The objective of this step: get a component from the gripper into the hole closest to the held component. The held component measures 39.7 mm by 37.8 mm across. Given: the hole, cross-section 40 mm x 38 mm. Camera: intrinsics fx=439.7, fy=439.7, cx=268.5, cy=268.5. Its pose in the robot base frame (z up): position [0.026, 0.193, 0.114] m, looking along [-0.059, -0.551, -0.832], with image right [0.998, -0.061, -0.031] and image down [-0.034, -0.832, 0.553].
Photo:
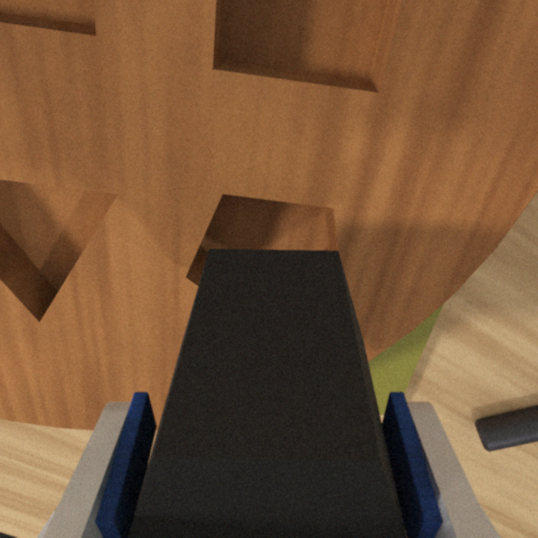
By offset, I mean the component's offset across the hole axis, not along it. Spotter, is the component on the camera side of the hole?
No

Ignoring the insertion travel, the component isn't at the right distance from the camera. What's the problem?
It's too far from the camera.

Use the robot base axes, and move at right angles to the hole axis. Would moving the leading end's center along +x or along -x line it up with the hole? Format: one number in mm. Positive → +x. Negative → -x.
-1.3

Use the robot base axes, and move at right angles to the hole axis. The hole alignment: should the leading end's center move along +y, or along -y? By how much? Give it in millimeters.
+y, 2.1 mm

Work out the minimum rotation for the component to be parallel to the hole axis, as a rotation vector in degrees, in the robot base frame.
[0, 0, 0]

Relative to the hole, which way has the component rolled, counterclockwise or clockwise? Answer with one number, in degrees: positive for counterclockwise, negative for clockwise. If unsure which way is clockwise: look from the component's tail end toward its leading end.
+7

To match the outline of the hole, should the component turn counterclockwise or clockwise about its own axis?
Clockwise

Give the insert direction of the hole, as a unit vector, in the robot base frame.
[0.00, 0.00, -1.00]

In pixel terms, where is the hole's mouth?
[268, 265]

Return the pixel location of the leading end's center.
[273, 318]

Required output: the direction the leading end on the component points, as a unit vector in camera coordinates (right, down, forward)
[0.03, -0.55, 0.83]

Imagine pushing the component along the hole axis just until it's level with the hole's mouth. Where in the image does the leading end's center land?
[274, 272]

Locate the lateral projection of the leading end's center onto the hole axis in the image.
[266, 310]

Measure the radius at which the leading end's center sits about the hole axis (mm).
2.5 mm
